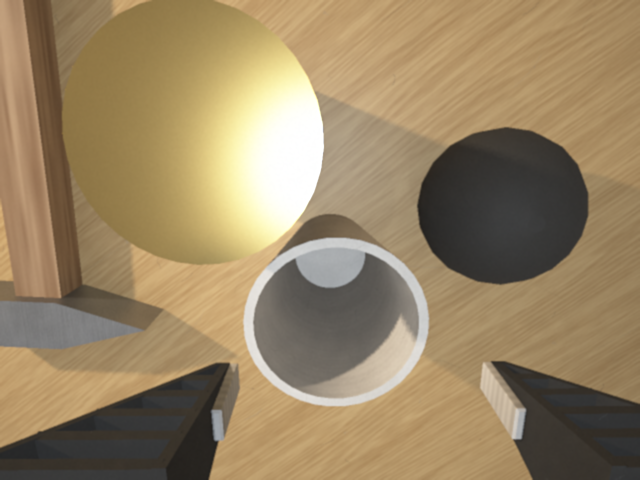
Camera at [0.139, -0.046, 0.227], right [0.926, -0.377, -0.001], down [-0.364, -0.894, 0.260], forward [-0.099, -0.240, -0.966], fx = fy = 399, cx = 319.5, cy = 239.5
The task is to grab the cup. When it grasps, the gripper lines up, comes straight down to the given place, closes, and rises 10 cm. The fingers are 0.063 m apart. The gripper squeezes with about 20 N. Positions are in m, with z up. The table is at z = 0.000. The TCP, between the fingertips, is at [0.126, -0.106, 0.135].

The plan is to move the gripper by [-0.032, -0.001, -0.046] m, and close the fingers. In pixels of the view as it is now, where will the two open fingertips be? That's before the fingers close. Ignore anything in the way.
[187, 333] and [353, 332]

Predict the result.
It's held firmly, and lifts cleanly.
